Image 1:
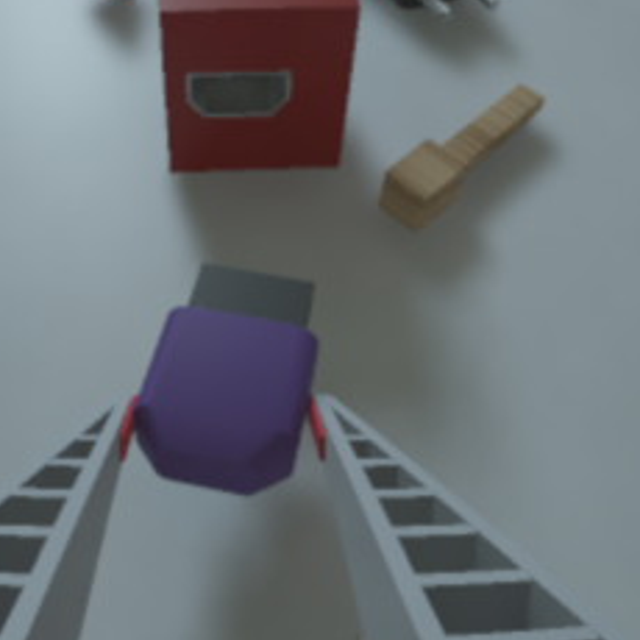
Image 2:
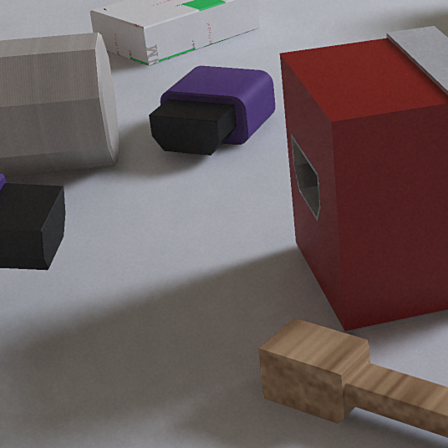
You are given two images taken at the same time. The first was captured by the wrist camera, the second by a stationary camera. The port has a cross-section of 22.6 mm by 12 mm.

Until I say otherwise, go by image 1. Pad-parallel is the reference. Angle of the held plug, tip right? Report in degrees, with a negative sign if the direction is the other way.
13
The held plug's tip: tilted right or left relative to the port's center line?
right
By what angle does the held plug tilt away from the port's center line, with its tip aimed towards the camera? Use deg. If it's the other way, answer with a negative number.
-8
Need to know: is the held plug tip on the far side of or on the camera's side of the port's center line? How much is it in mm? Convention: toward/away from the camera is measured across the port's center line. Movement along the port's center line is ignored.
far side, 1.9 mm
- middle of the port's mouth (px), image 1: [238, 94]
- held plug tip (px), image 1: [257, 291]
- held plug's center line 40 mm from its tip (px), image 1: [208, 460]
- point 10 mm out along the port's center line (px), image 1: [241, 122]
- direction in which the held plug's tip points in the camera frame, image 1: [0.23, -0.76, 0.61]
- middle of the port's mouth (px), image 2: [306, 179]
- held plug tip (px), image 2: [54, 230]
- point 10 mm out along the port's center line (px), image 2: [264, 186]
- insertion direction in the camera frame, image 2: [0.95, -0.18, 0.27]
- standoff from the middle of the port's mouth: 57.5 mm
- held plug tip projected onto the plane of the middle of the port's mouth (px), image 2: [306, 186]
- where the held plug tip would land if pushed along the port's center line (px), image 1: [237, 100]
